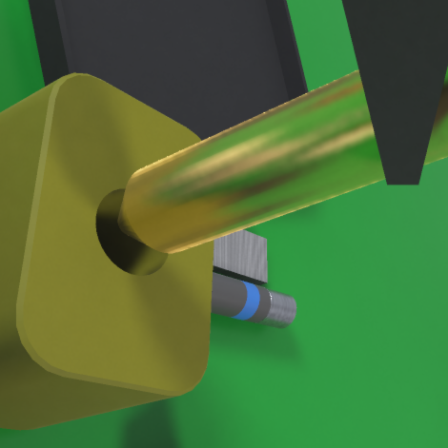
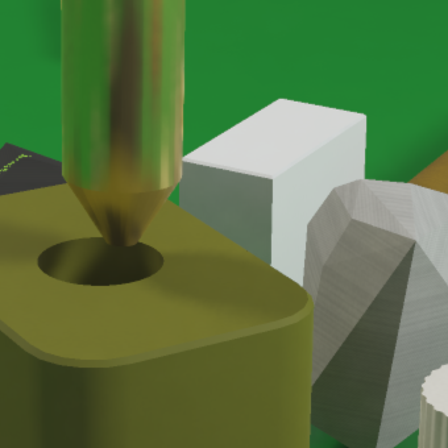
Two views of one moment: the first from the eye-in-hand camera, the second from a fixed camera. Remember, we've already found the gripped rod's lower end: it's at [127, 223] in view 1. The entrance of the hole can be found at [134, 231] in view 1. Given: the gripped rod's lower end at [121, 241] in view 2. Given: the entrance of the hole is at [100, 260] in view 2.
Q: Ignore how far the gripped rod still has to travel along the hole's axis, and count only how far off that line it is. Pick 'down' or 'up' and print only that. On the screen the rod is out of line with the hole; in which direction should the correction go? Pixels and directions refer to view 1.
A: down
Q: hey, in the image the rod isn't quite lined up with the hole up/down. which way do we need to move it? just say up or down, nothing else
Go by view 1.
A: down
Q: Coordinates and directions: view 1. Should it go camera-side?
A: No.
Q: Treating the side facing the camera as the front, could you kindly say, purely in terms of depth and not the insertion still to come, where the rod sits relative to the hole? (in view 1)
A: In front of it
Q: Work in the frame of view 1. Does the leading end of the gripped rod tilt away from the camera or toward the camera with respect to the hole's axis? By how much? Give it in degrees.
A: 2° away
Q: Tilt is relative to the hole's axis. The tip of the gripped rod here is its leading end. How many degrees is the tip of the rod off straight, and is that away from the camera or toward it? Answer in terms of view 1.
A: 2°, away from the camera
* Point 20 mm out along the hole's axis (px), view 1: [194, 208]
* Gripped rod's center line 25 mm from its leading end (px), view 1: [202, 193]
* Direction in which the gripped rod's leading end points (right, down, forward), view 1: [-0.83, 0.25, 0.50]
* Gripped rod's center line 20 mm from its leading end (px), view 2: [122, 130]
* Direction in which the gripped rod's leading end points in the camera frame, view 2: [-0.06, 0.91, 0.40]
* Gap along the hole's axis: 3 mm
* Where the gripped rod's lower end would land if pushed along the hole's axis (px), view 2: [121, 255]
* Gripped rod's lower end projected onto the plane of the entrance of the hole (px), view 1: [120, 226]
